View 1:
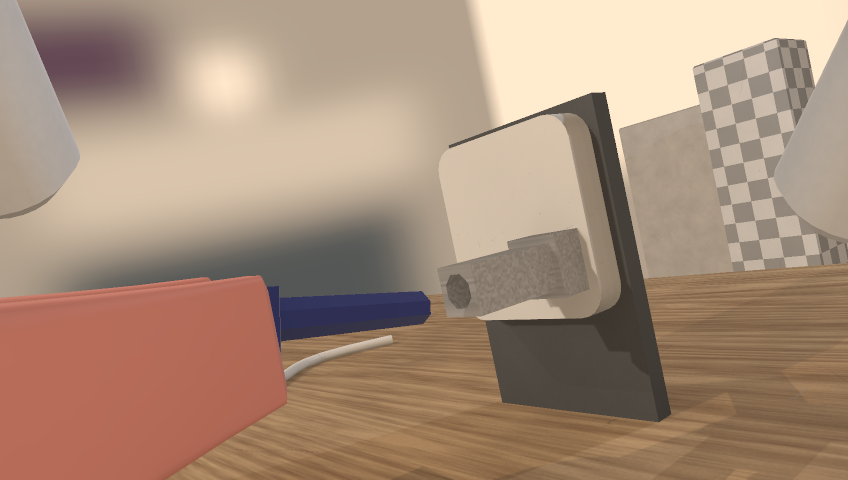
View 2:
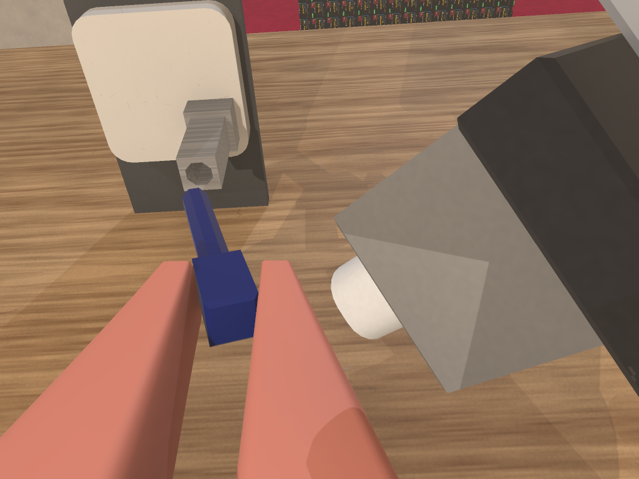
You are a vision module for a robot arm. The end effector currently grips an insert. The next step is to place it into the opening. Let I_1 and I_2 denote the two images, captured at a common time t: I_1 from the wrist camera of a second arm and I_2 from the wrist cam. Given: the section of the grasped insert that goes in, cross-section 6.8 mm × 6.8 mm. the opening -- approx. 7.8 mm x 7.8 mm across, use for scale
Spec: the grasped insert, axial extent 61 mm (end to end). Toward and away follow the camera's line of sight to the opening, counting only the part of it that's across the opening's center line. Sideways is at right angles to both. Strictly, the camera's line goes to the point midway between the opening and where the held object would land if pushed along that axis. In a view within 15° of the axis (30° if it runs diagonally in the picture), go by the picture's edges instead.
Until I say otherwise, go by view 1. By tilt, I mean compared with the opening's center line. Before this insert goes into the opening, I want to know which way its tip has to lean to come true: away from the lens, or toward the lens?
Toward the lens

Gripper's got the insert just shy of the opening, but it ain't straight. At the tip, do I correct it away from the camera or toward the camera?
Toward

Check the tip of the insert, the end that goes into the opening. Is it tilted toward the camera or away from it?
Away from it

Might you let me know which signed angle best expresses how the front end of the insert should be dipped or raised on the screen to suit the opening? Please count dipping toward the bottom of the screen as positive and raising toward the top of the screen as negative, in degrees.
-7°

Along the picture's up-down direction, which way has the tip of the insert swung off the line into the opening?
Downward

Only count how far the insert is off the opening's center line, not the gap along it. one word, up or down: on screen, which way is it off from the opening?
down
